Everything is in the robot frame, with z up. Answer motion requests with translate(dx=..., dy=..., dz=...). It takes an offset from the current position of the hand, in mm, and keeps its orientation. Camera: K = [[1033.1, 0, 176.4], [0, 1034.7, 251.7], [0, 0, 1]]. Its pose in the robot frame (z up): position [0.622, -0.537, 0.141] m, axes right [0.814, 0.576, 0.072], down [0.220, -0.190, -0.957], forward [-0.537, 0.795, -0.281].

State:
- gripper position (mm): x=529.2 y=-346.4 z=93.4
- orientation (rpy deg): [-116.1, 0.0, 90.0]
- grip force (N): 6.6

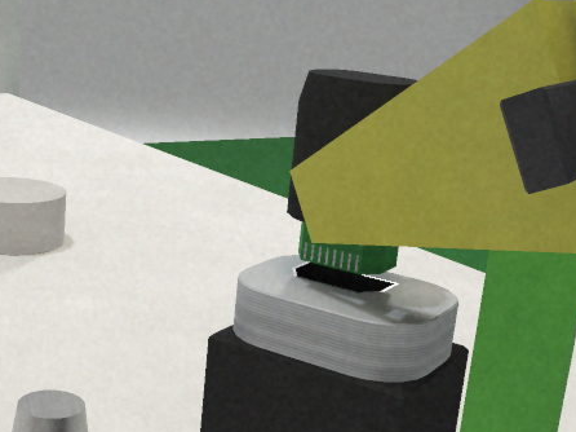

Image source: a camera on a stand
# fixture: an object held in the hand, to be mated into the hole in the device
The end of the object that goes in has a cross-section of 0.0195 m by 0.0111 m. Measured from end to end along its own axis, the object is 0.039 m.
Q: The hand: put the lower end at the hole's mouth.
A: translate(dx=0.0, dy=0.0, dz=-3.6)
